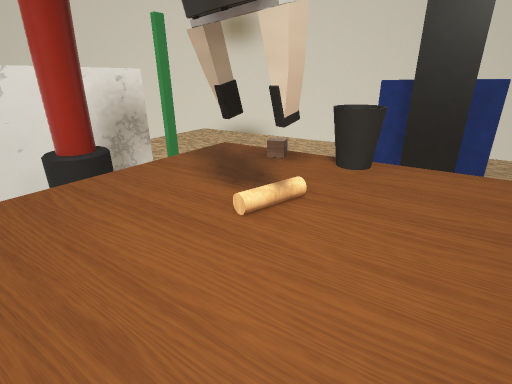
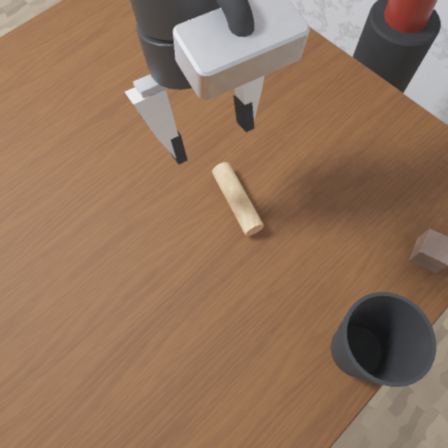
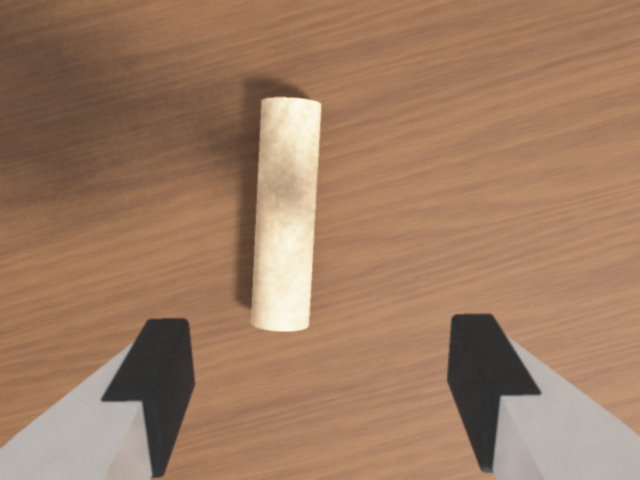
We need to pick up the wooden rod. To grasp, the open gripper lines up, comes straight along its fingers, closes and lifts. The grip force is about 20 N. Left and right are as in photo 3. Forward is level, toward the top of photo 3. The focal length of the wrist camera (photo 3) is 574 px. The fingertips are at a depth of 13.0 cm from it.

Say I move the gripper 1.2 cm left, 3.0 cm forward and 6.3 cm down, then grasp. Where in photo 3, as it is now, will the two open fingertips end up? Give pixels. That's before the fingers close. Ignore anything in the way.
(196, 211) and (370, 209)

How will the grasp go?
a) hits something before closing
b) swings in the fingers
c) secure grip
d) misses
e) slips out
d

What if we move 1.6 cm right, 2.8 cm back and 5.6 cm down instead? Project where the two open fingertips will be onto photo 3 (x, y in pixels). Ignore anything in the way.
(279, 387) and (456, 384)

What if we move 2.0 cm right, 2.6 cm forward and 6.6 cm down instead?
(292, 223) and (464, 221)

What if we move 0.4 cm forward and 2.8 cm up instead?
(158, 371) and (483, 367)

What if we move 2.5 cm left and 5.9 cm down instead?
(155, 302) and (331, 299)
